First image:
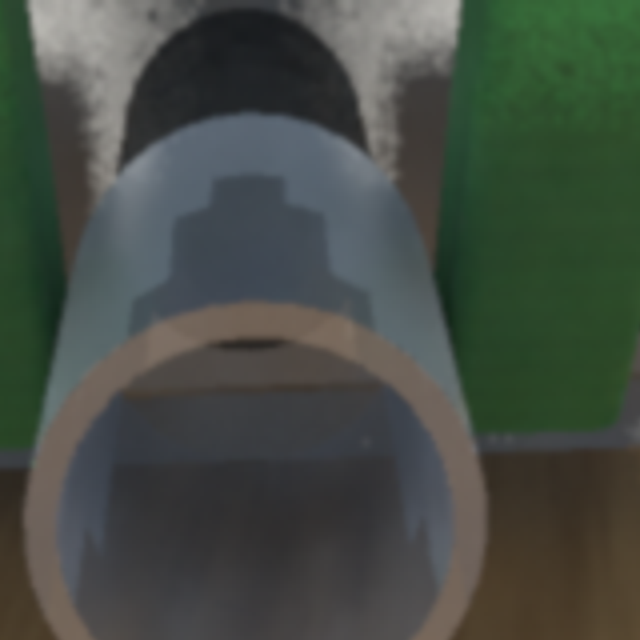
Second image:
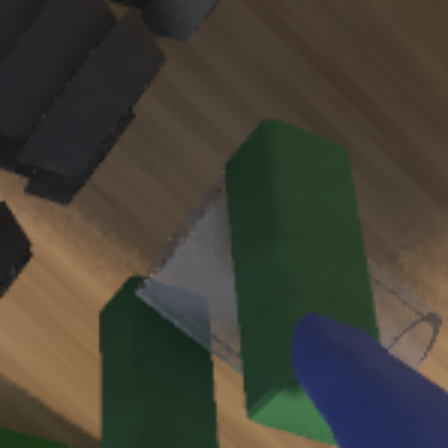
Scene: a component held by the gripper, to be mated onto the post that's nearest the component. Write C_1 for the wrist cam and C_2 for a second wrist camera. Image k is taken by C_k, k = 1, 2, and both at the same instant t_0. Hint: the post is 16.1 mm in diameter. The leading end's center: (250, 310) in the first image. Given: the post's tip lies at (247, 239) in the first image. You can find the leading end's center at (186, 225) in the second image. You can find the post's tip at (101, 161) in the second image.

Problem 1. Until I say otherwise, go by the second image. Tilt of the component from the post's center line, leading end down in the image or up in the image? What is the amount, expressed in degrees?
0°
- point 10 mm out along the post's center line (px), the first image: (249, 296)
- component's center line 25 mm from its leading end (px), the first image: (254, 507)
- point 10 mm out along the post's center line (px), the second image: (172, 215)
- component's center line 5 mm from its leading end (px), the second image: (221, 252)
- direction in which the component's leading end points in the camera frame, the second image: [-0.79, -0.61, -0.05]
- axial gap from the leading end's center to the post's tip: 0.012 m
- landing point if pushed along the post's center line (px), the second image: (101, 160)
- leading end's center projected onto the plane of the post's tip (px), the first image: (247, 242)
